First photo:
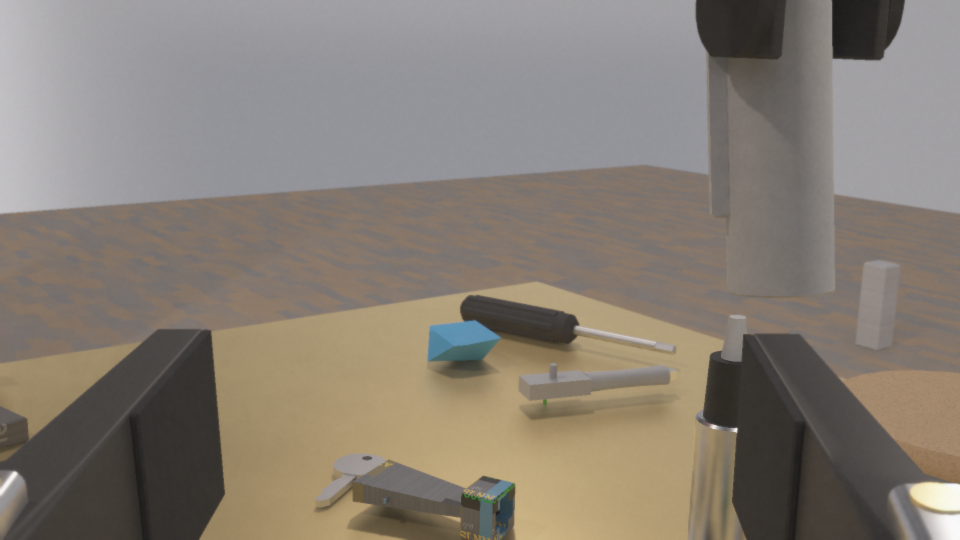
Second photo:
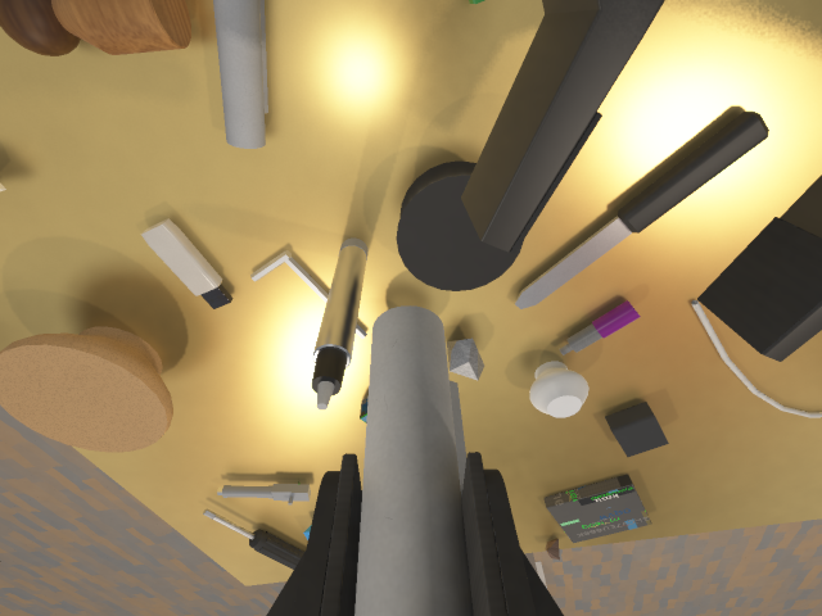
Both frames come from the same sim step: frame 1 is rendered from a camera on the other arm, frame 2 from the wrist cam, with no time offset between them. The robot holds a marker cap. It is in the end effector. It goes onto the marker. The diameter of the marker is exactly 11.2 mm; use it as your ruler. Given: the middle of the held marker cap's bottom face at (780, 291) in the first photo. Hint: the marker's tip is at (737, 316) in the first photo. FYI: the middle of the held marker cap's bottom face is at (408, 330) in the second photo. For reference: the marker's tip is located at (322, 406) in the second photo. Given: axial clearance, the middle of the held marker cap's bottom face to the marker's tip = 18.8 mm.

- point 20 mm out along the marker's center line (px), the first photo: (745, 221)
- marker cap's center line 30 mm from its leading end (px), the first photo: (777, 91)
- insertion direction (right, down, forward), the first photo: [-0.02, 0.98, 0.22]
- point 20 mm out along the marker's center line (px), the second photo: (310, 462)
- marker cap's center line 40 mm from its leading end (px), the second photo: (412, 528)
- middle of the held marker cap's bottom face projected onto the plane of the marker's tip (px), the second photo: (407, 282)
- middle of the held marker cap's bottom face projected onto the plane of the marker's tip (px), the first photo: (770, 409)

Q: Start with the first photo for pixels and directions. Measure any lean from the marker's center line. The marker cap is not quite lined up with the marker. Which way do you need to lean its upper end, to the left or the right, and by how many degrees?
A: To the right, 5°

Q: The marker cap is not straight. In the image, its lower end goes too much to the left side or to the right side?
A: right

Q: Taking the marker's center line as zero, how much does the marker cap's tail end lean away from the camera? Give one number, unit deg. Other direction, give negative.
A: 6

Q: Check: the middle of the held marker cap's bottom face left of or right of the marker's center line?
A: right

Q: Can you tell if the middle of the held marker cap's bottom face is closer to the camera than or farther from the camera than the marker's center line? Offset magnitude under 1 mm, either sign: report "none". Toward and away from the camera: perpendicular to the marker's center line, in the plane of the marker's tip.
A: closer

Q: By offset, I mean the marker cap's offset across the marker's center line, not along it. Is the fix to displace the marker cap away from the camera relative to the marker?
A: Yes

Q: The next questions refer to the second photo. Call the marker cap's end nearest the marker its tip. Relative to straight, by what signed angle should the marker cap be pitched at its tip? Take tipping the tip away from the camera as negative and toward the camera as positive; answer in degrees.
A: -8°

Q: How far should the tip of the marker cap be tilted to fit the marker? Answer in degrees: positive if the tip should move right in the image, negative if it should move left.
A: +2°
